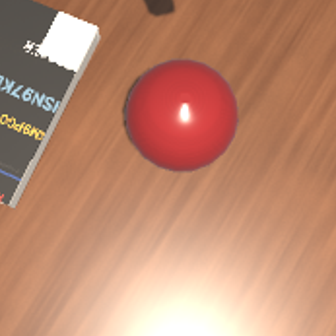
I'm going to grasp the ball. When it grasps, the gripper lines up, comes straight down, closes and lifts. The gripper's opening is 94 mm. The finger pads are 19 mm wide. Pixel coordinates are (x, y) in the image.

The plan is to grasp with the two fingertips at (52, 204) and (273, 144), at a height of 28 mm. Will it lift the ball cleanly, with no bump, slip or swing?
No.
